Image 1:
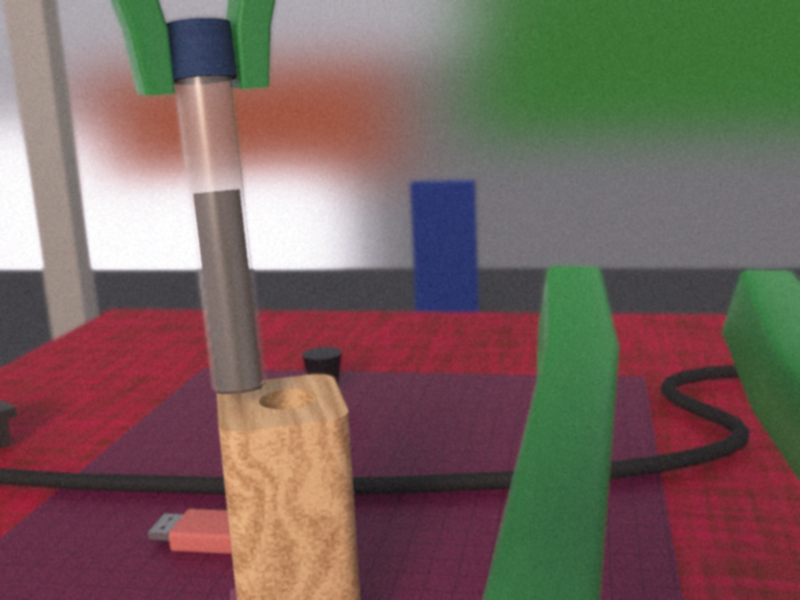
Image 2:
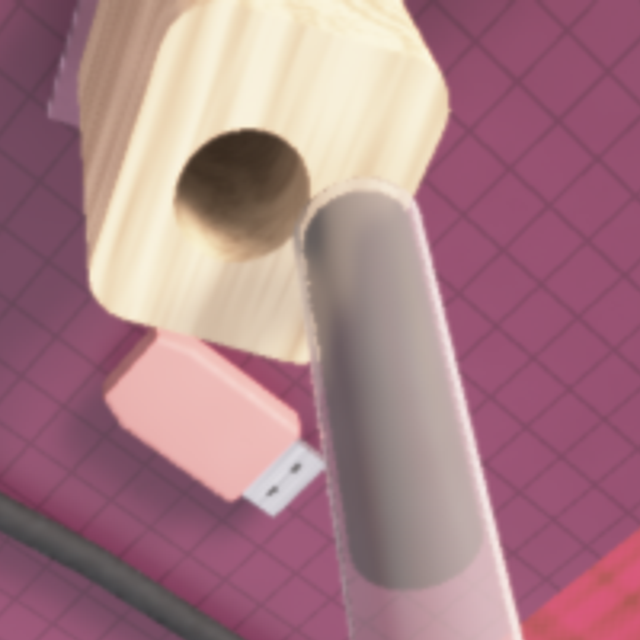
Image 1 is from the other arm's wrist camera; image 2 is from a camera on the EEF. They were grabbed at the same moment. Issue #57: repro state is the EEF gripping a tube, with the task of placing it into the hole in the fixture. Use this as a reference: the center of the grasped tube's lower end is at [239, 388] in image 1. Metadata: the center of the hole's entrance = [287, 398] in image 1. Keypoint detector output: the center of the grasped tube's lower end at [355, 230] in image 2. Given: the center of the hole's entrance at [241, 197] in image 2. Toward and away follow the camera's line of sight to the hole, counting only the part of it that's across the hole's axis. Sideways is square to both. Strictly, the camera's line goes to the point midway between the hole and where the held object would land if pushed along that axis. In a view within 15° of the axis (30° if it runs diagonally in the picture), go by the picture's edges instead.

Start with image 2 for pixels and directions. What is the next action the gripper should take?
Tilt the tube's rear end 4 degrees to the right and 7 degrees toward the viewer, pivoting on its tip. Move the tube 11.3 mm to the left and 6.5 mm toward the viewer. Then push it straight in.
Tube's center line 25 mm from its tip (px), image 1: [229, 298]
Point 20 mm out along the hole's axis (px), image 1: [282, 330]
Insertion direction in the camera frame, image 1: [0.05, 0.97, 0.25]
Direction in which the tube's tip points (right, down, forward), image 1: [0.10, 0.99, 0.12]
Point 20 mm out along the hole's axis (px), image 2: [259, 271]
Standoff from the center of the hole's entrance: 5.1 mm
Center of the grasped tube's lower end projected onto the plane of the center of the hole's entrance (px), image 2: [349, 212]
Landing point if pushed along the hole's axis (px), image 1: [241, 406]
